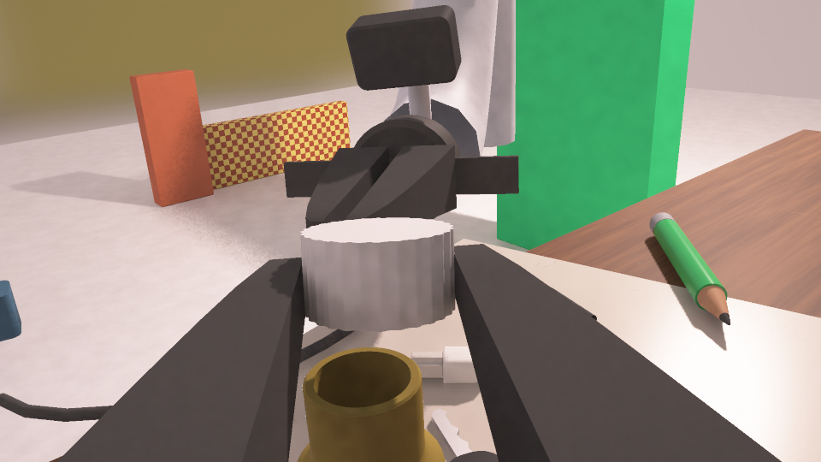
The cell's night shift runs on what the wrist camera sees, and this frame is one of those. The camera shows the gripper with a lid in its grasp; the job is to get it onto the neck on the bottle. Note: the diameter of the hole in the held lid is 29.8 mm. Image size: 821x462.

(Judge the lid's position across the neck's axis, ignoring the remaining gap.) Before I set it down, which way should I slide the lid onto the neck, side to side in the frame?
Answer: Left

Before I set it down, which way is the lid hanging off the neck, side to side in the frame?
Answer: Right

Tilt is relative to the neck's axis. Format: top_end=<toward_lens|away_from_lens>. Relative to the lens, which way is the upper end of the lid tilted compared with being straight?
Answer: top_end=away_from_lens

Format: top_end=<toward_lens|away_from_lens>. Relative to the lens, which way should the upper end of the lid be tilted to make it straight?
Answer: top_end=toward_lens

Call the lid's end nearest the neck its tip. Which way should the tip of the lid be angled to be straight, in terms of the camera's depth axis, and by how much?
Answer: Away from the camera, 12°

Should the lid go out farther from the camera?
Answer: No

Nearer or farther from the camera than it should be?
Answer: farther

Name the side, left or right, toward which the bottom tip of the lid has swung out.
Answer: left

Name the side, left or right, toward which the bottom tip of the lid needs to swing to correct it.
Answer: right

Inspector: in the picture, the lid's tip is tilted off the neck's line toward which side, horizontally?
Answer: Left
